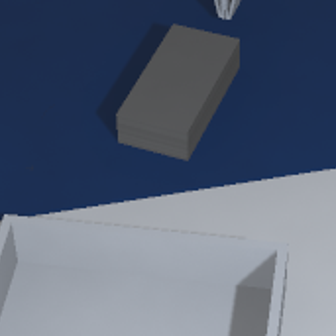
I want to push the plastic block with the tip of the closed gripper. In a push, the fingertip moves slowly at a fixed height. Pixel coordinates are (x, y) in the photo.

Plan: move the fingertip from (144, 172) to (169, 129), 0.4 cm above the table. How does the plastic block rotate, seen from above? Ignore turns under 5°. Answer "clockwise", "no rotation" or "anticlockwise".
no rotation
